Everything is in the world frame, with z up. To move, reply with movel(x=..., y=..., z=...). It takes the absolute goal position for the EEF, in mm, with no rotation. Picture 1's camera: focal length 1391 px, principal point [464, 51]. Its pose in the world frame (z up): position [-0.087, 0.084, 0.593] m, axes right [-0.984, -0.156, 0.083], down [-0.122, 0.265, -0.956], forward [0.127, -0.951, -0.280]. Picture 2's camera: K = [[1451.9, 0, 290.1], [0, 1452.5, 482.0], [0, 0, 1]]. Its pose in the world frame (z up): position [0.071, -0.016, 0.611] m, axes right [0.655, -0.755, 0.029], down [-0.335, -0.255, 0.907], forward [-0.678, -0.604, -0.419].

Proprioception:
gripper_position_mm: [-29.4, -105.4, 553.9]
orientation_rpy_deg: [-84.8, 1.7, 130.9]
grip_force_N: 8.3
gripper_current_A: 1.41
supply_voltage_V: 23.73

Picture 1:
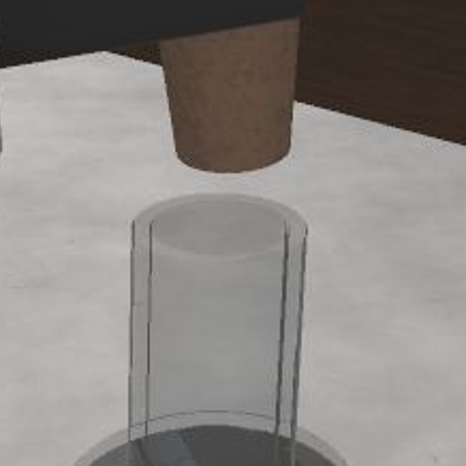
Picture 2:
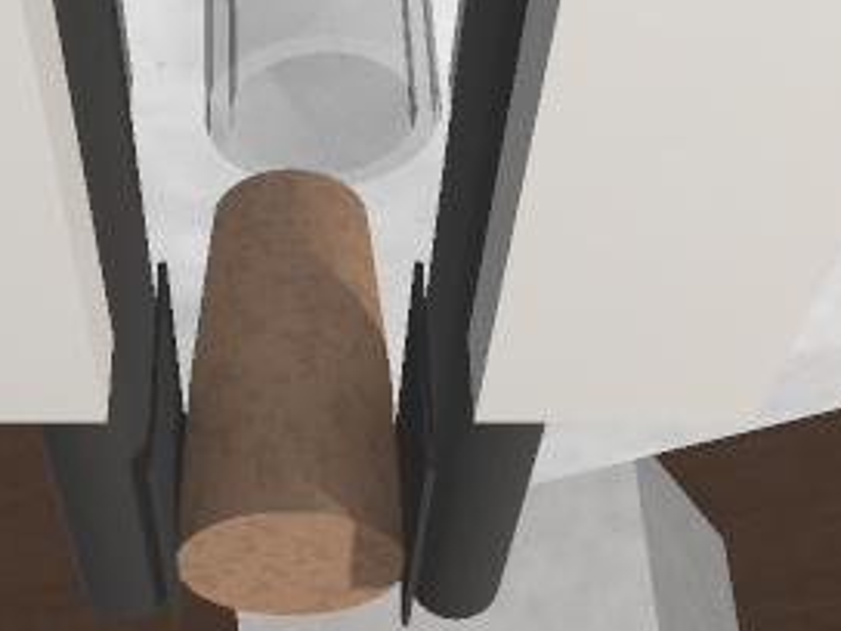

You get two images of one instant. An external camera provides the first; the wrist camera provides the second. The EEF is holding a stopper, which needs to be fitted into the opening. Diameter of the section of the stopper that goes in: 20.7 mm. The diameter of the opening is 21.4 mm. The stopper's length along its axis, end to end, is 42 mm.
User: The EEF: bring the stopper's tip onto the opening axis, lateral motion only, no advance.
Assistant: movel(x=-26.8, y=-108.6, z=553.9)
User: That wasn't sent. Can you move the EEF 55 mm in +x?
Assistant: movel(x=25.6, y=-105.4, z=553.9)
